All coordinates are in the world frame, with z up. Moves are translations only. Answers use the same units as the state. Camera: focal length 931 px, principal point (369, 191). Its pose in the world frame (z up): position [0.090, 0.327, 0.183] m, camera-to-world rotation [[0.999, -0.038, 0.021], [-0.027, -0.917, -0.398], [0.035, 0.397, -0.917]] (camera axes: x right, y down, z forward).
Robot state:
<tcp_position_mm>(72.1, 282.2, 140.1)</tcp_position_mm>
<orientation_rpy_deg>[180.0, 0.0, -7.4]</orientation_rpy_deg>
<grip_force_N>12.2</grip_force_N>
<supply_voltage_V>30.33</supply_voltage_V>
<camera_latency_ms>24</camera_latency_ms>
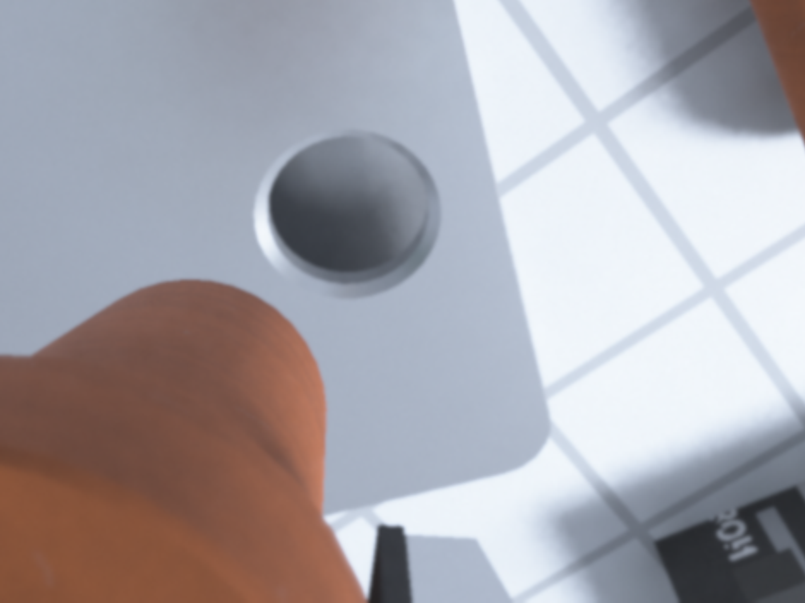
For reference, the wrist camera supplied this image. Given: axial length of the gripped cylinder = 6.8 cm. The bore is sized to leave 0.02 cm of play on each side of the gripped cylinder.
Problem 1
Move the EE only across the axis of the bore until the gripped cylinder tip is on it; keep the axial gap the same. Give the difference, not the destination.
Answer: (17.3, -9.5, 0.0)

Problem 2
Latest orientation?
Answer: [180.0, 0.0, -7.4]

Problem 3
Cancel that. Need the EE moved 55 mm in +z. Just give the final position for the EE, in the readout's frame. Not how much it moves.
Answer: (72.1, 282.2, 195.1)
